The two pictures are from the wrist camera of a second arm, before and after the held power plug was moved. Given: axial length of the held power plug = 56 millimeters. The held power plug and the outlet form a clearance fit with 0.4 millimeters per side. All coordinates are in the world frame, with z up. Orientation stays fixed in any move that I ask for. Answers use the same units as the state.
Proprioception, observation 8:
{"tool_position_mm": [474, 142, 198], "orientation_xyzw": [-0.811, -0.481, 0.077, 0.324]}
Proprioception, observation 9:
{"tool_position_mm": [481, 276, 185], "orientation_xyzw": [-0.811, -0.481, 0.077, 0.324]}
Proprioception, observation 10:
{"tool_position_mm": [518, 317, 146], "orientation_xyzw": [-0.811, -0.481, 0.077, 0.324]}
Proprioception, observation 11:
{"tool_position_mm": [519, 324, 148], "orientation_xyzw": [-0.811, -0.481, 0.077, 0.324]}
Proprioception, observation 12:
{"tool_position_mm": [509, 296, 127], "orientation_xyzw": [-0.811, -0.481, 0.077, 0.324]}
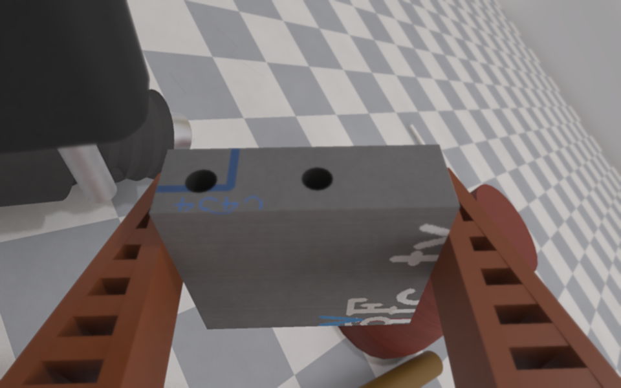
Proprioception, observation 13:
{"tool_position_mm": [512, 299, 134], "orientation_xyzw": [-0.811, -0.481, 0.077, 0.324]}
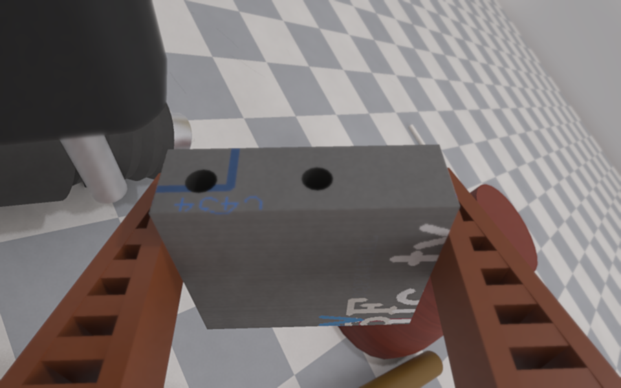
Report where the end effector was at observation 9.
[481, 276, 185]
